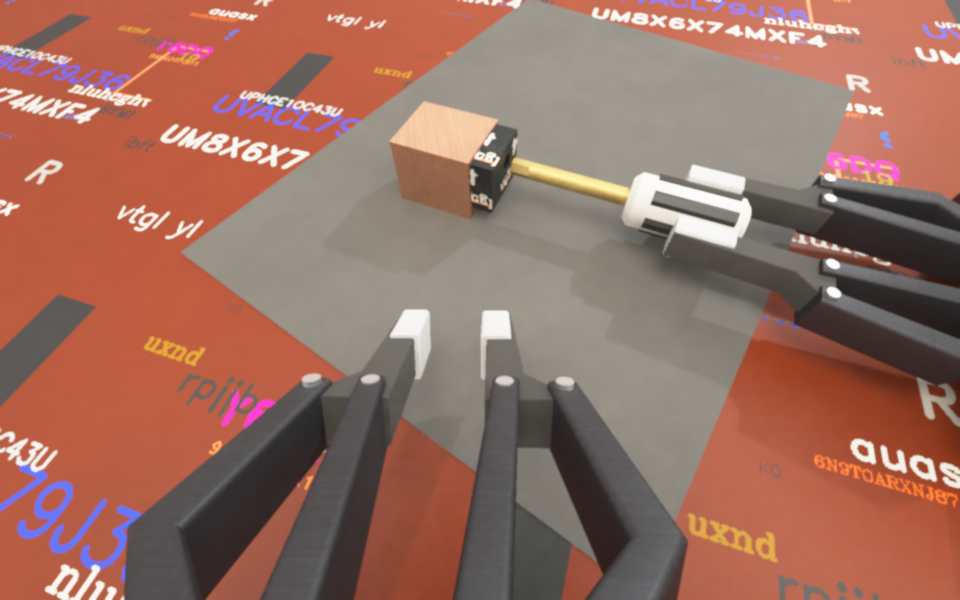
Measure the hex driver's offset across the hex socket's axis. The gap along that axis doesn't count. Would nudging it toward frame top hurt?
No
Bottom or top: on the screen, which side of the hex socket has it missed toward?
bottom
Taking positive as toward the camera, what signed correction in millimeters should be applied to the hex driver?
+4 mm
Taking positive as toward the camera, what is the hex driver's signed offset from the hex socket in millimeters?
-4 mm
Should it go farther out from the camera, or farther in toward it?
Farther in toward the camera, 4 mm.
